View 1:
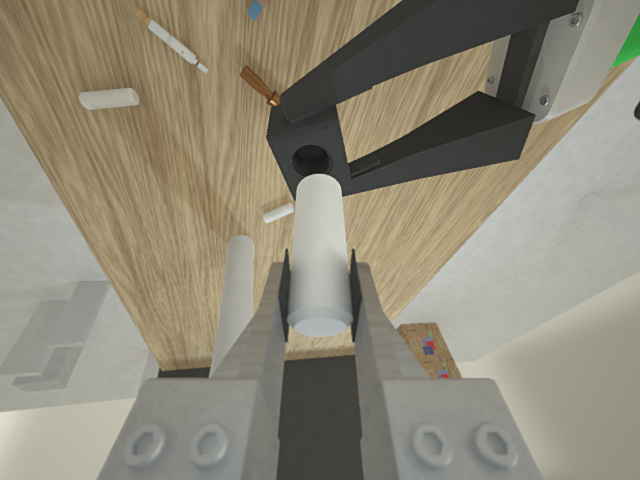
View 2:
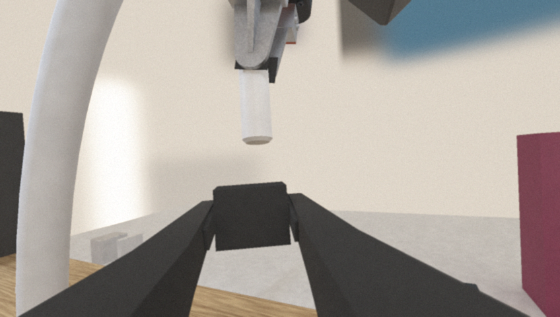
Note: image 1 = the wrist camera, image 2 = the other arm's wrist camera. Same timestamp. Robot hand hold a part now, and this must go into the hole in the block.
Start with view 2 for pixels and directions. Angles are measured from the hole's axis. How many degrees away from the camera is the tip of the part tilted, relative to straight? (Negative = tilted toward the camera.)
-2°
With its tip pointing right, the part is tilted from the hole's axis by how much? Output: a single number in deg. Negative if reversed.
0
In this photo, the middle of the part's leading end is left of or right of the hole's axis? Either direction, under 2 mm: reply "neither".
right
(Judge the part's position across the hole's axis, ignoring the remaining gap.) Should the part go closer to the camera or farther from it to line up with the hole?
Farther
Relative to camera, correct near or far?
Far
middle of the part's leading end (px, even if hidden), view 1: [318, 189]
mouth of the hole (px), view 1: [310, 164]
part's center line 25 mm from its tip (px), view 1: [319, 236]
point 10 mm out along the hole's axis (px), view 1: [311, 177]
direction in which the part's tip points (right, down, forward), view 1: [-0.01, -0.77, 0.63]
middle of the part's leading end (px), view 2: [257, 142]
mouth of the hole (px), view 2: [255, 183]
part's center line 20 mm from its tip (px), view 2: [255, 109]
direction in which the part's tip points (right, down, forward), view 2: [0.07, 0.99, -0.13]
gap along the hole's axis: 0.0236 m
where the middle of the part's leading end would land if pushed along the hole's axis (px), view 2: [260, 183]
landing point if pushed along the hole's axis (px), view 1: [316, 156]
